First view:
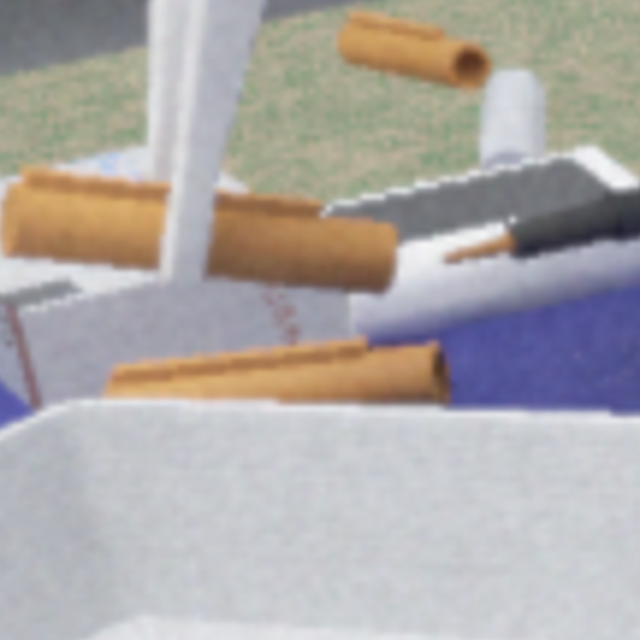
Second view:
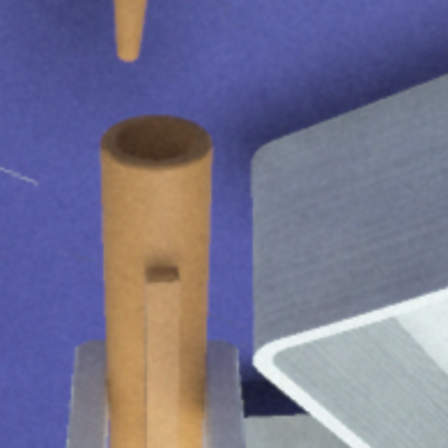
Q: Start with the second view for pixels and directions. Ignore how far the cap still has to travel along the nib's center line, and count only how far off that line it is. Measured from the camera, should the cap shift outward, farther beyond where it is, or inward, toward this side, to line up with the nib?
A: Outward
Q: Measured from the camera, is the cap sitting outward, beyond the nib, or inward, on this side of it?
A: Inward
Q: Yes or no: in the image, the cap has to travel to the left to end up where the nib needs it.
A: Yes
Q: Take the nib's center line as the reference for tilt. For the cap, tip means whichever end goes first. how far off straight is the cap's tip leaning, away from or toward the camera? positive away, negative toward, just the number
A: +20.7°
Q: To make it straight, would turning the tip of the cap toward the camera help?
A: Yes
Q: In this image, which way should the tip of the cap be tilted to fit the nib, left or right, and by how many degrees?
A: Right, 3.3 degrees
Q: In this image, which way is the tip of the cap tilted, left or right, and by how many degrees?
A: Left, 3.3 degrees
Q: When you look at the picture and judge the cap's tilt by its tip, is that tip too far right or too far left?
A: The tip is too far left.
